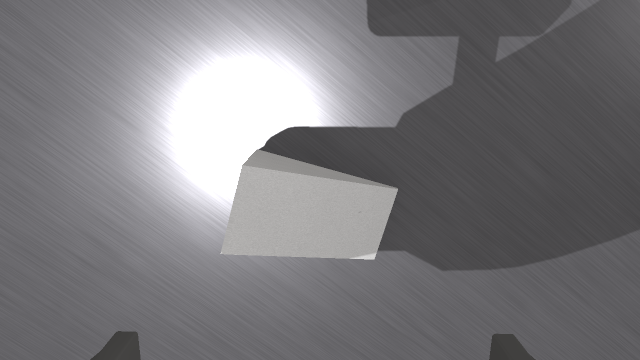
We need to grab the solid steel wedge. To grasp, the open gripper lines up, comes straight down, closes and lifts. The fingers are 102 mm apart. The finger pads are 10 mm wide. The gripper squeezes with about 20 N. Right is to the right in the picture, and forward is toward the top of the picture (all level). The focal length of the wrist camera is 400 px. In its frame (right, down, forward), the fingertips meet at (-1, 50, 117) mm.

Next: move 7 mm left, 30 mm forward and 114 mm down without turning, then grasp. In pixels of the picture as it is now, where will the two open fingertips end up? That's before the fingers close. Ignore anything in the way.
(212, 168) and (396, 170)

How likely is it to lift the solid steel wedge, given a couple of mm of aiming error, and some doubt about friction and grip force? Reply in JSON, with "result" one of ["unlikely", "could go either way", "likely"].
{"result": "unlikely"}

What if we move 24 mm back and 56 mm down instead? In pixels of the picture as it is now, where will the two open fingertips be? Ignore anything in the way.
(200, 316) and (431, 317)

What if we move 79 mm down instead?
(210, 244) and (421, 246)
